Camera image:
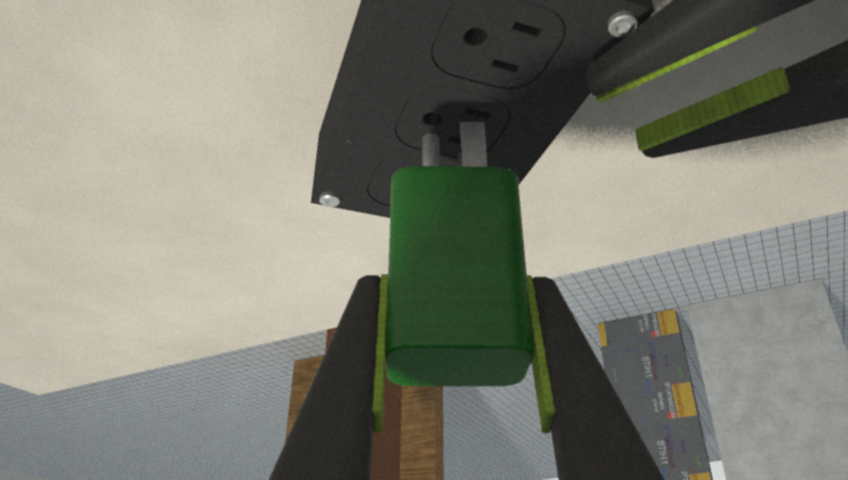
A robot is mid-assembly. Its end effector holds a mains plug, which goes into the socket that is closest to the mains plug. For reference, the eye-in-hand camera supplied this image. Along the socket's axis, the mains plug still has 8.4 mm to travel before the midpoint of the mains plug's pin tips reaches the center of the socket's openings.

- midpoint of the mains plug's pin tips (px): [452, 138]
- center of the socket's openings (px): [452, 124]
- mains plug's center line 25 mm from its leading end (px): [454, 213]
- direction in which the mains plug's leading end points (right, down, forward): [0.00, -0.85, 0.53]
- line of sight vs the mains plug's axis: 50 deg
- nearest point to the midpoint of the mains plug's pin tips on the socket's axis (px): [452, 147]
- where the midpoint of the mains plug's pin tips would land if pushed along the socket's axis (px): [451, 115]
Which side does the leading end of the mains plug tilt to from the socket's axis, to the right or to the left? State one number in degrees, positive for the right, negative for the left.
0
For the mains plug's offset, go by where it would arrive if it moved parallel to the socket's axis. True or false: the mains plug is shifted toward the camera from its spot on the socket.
True
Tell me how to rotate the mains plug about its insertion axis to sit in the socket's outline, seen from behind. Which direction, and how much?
Clockwise, 18 degrees
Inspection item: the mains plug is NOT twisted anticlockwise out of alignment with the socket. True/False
False
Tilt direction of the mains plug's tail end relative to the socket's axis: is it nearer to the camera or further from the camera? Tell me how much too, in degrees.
0 deg
